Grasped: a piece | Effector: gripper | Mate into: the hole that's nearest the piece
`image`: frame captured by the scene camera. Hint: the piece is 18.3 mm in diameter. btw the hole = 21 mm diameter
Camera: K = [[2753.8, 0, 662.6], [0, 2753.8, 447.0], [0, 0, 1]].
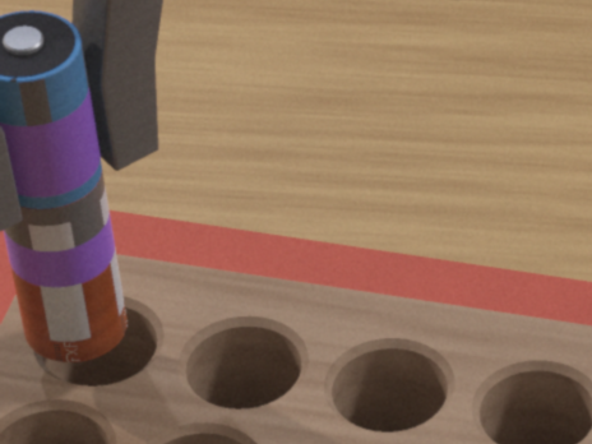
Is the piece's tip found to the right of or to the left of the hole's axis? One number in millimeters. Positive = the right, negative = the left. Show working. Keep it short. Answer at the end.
Tip at [76, 327], hole at [98, 339]
Gap along the axis ≈ 7.5 mm
Pushed straight in, it lands at [81, 356]
Its miss has a component of 19.8 px to the left
Scale that way ≈ 5.59 px/mm
Offset = 19.8 / 5.59 = 3.5 mm
So: -3.5
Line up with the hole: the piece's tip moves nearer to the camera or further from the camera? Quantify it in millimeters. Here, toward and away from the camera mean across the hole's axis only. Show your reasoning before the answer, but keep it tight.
Tip at [76, 327], hole at [98, 339]
Gap along the axis ≈ 7.5 mm
Pushed straight in, it lands at [81, 356]
Its miss has a component of 13.8 px nearer to the camera
Scale that way ≈ 3.87 px/mm
Offset = 13.8 / 3.87 = 3.6 mm
So: further, 3.6 mm
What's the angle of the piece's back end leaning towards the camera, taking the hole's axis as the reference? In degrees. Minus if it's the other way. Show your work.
Tip at [76, 327]
50 mm back along its center line: [36, 114]
If it were straight, that would be at [35, 116]
The difference has a component of 1.1 px further from the camera
At about 3.91 px/mm, that's 1.1 / 3.91 = 0.3 mm
Its back end leans asin(0.3 / 50) = 0° that way
So: 0
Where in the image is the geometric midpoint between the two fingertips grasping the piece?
[54, 180]
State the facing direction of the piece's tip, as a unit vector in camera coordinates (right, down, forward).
[-0.03, 0.68, 0.73]
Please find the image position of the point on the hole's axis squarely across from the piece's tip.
[93, 310]
